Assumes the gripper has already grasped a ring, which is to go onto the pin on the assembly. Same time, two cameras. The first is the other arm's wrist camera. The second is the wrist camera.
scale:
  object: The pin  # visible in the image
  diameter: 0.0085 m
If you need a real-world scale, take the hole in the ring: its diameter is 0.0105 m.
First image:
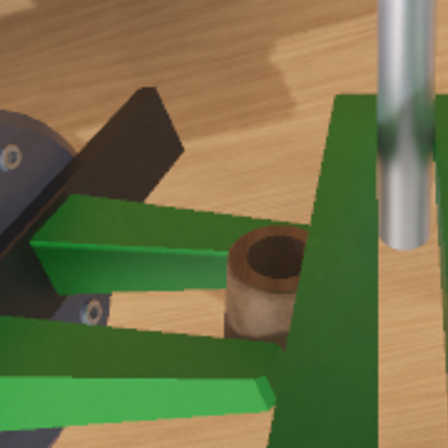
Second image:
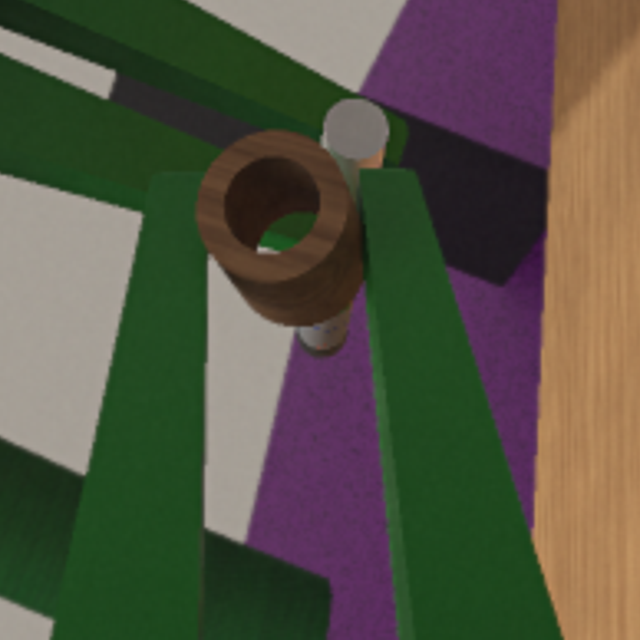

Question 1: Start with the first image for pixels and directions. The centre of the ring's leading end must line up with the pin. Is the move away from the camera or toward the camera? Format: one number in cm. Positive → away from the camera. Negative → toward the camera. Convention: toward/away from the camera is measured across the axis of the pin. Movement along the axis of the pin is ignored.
0.0
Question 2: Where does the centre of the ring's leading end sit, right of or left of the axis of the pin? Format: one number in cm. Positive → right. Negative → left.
-2.0
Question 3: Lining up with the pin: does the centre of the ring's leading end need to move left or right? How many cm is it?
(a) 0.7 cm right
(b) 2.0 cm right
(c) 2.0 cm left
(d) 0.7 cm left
b
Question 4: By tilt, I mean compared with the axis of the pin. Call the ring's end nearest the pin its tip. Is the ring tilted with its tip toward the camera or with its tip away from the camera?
It's tilted 10° with its tip away from the camera.
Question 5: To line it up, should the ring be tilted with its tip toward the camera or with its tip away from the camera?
Tilt it 10° with its tip toward the camera.
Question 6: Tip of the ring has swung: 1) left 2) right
2
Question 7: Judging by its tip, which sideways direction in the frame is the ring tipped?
Right
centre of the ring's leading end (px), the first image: x=280, y=256
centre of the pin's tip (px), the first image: x=404, y=229
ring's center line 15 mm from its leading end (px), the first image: x=274, y=337
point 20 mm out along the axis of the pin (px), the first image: x=403, y=320
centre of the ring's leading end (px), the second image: x=300, y=255
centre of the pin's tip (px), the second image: x=356, y=128
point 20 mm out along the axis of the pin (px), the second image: x=368, y=58
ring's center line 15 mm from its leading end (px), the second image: x=277, y=214
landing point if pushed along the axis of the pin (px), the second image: x=299, y=267
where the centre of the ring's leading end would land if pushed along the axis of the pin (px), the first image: x=279, y=235
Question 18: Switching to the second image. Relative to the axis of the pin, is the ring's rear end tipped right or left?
left
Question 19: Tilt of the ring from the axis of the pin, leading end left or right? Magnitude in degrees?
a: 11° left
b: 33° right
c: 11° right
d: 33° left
c
